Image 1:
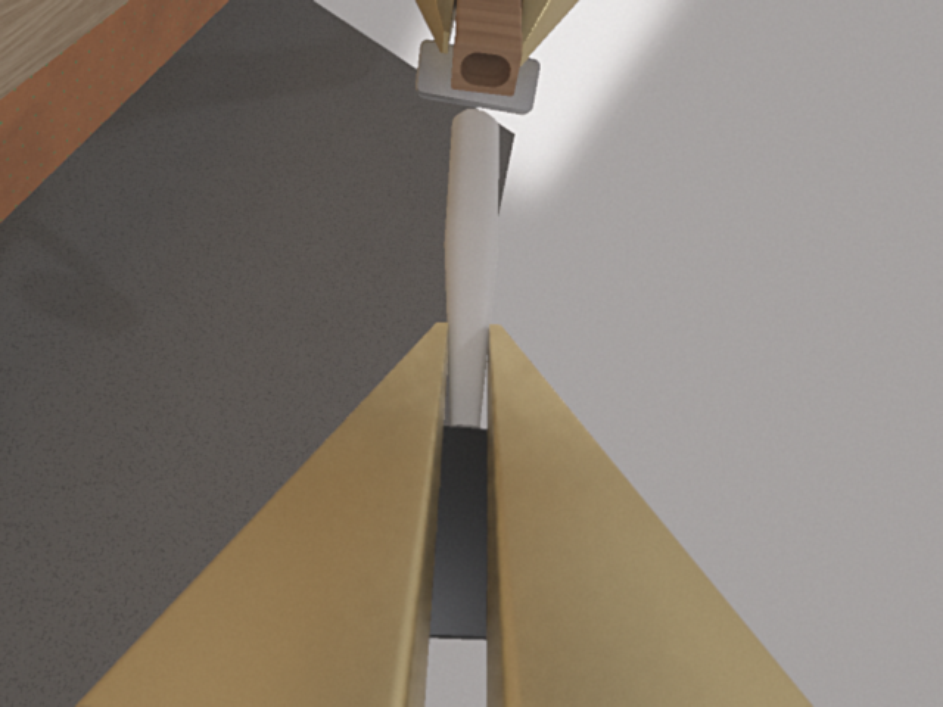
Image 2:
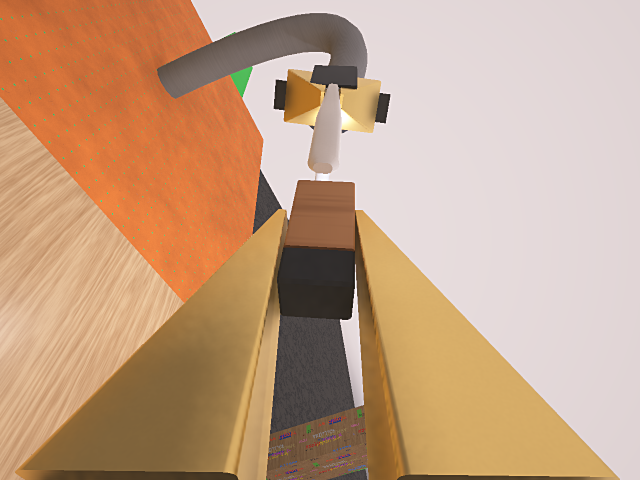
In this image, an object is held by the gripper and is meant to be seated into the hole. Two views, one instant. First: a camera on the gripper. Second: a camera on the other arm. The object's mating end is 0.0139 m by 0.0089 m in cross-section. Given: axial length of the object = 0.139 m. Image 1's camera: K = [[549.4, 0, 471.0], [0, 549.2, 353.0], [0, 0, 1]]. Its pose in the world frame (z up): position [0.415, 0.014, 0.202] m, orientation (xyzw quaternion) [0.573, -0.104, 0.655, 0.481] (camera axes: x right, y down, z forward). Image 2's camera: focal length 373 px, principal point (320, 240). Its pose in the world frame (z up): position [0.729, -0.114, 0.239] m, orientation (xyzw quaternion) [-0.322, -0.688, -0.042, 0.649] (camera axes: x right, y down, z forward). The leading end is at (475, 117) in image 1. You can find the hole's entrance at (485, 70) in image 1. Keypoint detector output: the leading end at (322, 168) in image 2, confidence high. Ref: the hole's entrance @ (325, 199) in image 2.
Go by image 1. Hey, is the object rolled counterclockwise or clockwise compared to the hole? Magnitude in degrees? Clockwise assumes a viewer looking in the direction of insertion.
0.0°
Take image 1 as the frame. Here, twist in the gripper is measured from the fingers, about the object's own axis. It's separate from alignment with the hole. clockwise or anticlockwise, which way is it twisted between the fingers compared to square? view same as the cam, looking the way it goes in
clockwise
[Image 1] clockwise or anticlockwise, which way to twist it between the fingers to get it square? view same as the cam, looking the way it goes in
anticlockwise
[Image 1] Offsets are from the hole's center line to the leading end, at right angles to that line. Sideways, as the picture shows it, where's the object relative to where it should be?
Too far left
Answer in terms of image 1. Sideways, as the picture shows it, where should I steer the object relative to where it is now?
Further right
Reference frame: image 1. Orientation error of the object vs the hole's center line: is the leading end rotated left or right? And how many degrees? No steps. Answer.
0.0°
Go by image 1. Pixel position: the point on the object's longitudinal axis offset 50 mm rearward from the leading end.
(471, 247)
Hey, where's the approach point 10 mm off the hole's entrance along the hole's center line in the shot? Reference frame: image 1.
(485, 90)
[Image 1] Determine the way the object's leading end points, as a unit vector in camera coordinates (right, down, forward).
[0.03, -0.88, 0.48]
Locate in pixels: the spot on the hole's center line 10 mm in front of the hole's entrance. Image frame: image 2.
(327, 185)
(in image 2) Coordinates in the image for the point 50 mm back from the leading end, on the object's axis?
(329, 119)
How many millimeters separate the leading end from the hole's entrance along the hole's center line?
22.8 mm
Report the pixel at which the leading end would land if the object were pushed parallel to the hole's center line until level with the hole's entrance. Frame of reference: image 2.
(318, 198)
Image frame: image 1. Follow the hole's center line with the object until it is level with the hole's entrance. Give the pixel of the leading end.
(477, 69)
